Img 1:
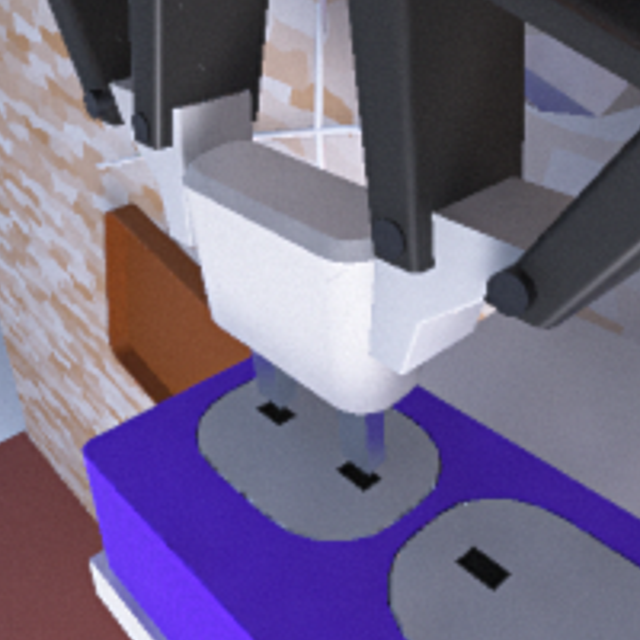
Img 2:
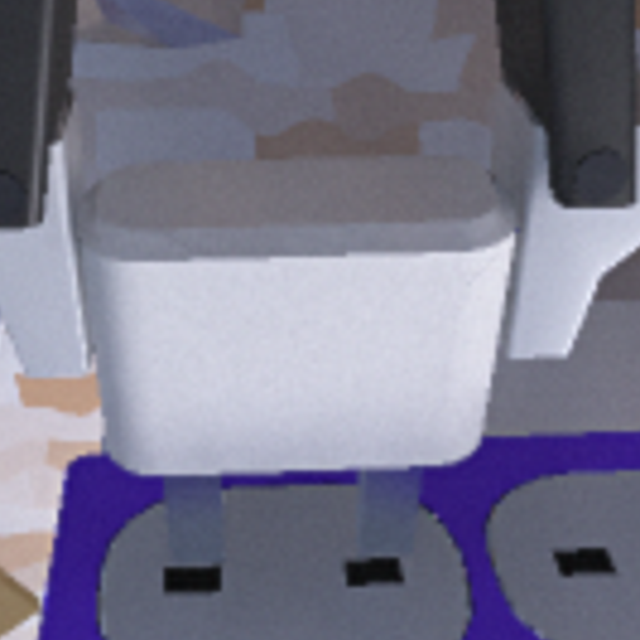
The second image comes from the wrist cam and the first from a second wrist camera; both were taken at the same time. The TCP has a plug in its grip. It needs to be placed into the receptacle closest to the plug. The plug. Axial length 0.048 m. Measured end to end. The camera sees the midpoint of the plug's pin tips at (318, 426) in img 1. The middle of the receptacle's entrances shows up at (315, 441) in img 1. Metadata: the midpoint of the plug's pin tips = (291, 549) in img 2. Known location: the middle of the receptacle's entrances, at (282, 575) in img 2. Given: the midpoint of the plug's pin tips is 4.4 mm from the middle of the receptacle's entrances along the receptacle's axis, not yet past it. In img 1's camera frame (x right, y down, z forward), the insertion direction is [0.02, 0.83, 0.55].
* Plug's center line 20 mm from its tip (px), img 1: (308, 341)
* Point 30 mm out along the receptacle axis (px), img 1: (316, 301)
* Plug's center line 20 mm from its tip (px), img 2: (293, 423)
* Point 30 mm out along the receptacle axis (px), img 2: (280, 364)
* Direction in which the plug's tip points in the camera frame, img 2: [0.00, 0.76, 0.65]
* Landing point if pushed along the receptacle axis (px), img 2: (291, 576)
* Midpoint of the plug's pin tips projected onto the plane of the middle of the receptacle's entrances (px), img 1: (318, 444)

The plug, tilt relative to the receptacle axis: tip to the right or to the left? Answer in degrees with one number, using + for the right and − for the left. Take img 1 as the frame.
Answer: 5

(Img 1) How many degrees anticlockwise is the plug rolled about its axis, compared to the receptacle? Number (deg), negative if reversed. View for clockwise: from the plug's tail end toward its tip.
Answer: 0

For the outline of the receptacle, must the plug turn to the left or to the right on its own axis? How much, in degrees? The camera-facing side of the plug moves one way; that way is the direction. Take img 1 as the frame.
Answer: 0°

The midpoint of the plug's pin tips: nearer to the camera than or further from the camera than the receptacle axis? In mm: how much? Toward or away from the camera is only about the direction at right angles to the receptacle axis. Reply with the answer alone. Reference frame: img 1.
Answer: 1 mm nearer

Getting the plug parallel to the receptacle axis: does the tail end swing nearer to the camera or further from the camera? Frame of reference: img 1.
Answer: Further

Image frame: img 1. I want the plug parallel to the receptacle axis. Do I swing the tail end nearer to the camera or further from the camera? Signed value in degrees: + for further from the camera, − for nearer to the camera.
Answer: 5

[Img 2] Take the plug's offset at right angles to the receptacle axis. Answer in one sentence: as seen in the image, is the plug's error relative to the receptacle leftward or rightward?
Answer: Its error is rightward.
